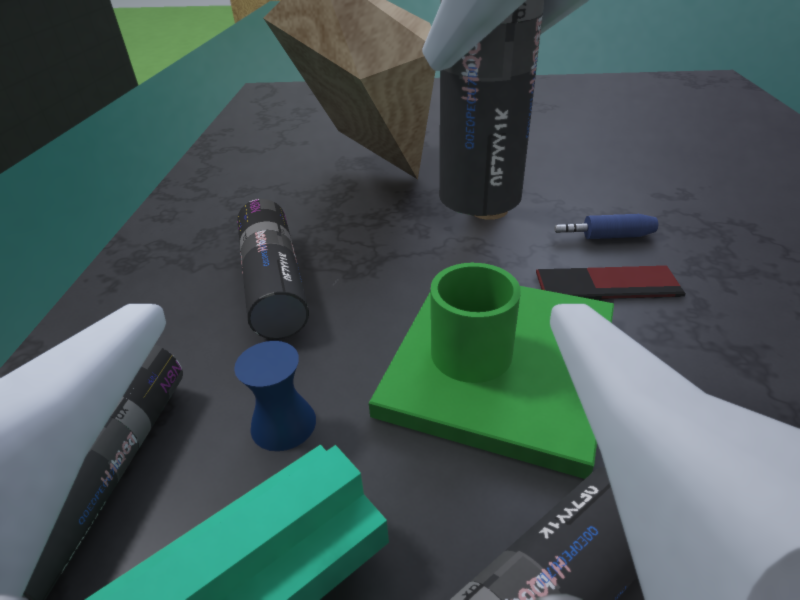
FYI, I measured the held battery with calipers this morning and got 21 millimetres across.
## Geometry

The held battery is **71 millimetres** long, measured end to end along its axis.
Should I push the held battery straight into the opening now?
Yes. It's lined up and straight, so guide it straight in.
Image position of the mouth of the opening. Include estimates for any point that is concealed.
(475, 288)
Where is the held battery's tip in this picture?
(480, 196)
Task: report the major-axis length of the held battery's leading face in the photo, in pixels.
82 px
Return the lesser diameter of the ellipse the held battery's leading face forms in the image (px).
38 px
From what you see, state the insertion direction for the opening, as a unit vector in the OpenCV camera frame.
[0.04, 0.78, 0.62]
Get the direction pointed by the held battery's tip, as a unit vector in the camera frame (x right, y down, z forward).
[0.04, 0.78, 0.62]
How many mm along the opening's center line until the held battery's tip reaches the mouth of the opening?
29.5 mm
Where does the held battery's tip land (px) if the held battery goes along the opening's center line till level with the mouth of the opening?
(474, 287)
